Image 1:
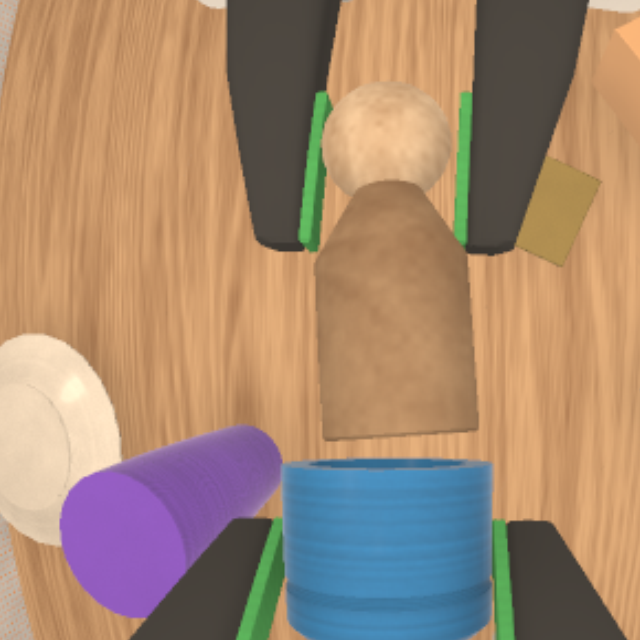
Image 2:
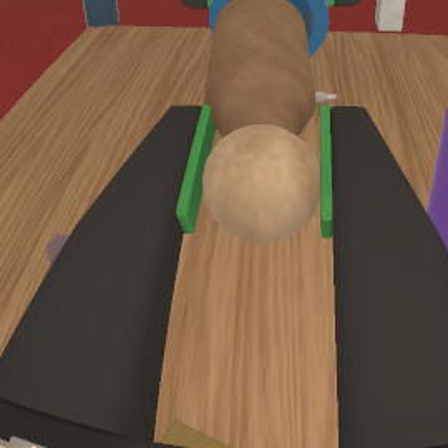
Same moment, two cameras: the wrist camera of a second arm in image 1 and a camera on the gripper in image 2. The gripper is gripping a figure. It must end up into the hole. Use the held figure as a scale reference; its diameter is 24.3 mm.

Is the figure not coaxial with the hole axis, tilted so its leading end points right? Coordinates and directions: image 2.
No
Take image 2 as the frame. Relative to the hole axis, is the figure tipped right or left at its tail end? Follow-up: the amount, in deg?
4° right
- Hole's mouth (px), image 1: (386, 463)
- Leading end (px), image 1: (401, 436)
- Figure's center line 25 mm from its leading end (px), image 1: (392, 278)
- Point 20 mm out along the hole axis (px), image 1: (387, 334)
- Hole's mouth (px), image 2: (268, 22)
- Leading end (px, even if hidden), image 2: (259, 32)
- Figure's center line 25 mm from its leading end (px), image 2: (260, 95)
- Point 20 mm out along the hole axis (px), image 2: (264, 68)
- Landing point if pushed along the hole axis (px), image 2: (260, 23)
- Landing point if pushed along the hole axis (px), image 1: (401, 463)
